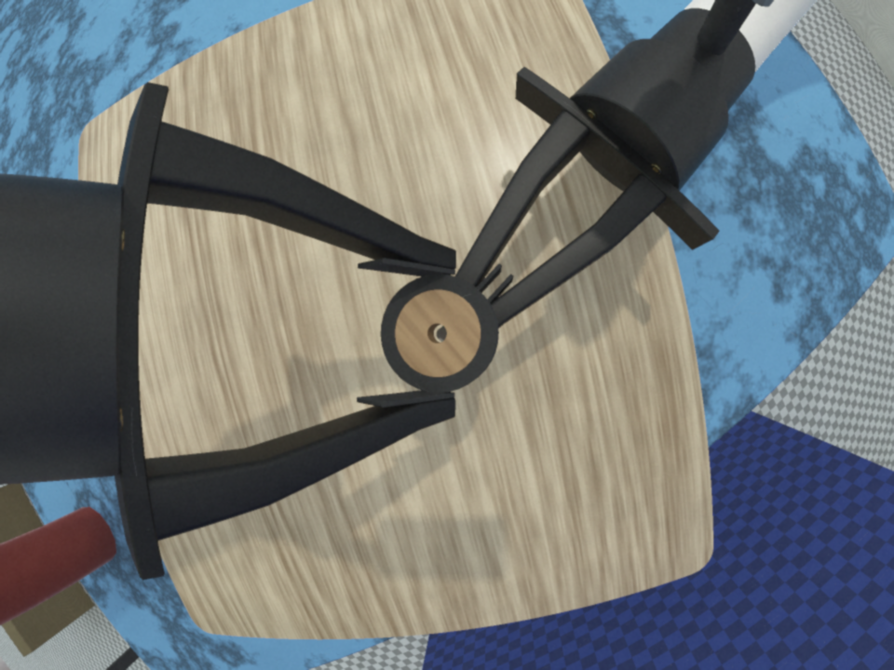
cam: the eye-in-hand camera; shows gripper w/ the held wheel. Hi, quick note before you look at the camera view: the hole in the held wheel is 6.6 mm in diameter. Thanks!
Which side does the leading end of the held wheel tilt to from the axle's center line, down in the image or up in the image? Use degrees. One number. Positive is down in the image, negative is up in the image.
-0.1
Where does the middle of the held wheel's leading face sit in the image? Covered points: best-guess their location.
x=442, y=333
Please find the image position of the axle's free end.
x=443, y=334
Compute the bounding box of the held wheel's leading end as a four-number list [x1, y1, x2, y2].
[389, 278, 498, 389]
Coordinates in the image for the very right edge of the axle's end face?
x=450, y=334
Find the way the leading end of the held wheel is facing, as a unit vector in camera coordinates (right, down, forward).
[0.19, 0.00, 0.98]
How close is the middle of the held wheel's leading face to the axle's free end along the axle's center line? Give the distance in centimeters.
Can't tell exactly from nearly end-on: probably 0 to 0.6 cm. A look from the side would settle it.
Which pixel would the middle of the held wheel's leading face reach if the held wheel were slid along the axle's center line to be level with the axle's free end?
x=443, y=333
